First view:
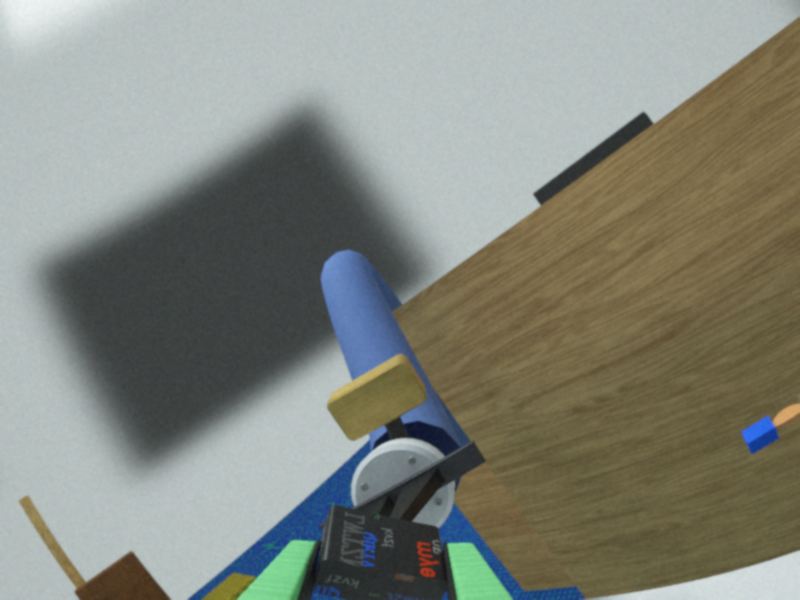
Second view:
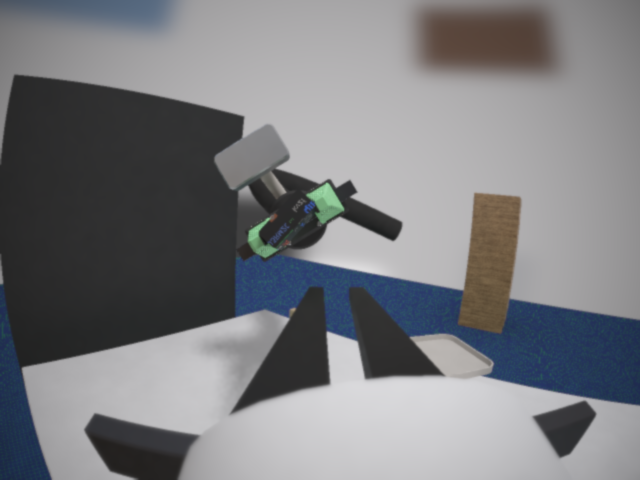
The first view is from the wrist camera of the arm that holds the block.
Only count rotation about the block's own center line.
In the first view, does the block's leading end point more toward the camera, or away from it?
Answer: Away
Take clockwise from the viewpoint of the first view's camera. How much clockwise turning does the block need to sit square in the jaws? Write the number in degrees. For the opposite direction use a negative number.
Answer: -17
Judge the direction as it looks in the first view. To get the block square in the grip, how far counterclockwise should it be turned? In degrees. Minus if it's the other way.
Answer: 17
